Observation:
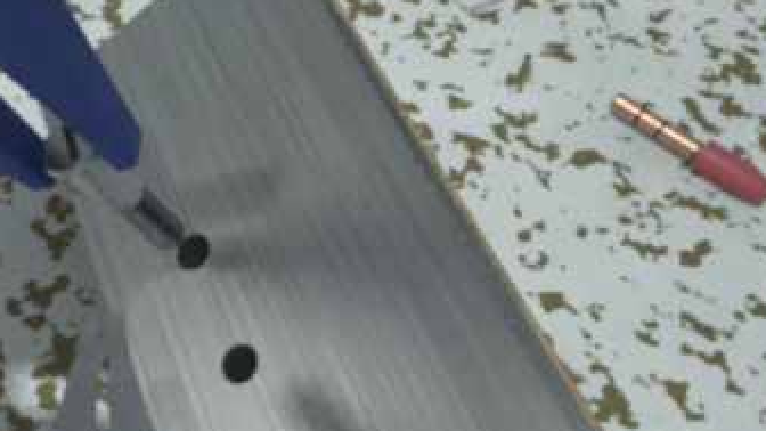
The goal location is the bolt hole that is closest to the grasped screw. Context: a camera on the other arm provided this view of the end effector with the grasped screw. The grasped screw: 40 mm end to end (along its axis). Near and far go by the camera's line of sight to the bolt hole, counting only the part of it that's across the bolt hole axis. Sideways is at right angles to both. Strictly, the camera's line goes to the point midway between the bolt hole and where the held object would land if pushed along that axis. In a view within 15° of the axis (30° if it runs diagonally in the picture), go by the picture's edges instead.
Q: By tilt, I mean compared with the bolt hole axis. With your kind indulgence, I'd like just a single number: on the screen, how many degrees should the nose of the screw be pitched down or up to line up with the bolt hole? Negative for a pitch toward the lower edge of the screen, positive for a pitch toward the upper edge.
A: +9°
